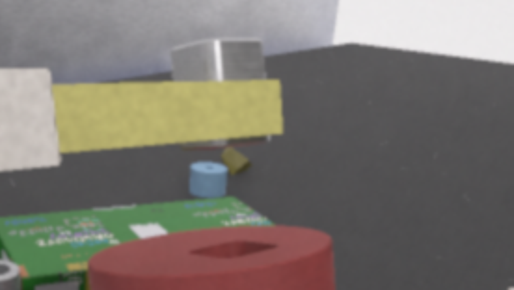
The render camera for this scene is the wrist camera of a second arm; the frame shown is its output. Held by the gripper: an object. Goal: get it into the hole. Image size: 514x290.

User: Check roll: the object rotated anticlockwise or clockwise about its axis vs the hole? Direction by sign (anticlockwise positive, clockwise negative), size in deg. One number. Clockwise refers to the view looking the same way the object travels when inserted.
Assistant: 0

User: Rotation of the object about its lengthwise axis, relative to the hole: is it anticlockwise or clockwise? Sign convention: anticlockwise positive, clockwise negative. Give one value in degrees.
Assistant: 0

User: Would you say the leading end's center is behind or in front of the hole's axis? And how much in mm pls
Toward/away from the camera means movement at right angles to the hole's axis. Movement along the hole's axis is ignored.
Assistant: Can't tell exactly from this view: probably between 2.0 mm in front and 13.0 mm behind. I'd look again from closer, or from another side.

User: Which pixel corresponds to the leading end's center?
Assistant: (224, 146)

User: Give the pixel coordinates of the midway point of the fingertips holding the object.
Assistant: (242, 111)

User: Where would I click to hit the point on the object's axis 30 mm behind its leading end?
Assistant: (216, 54)

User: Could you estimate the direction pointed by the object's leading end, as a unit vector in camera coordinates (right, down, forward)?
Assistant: [0.09, 0.98, 0.19]

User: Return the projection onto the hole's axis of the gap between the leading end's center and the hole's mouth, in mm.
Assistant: 35.1 mm

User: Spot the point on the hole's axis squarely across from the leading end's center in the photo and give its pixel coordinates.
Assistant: (224, 146)

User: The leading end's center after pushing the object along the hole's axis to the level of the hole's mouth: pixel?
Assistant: (233, 248)

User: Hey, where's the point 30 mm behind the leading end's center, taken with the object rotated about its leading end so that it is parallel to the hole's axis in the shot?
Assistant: (216, 54)
